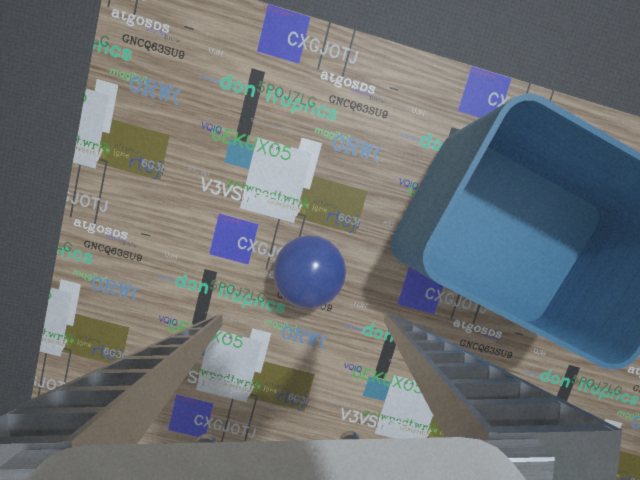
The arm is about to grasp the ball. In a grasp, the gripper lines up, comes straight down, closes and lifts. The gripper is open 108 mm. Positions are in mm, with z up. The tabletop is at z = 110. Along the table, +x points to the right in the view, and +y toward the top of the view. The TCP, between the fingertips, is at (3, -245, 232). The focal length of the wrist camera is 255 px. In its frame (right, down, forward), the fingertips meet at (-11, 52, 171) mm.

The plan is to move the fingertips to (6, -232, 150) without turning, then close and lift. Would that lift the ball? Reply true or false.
true

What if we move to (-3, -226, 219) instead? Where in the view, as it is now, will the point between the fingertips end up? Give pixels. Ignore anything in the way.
(295, 285)

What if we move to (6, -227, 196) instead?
(308, 278)

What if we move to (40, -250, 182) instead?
(349, 300)

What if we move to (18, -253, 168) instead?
(323, 298)
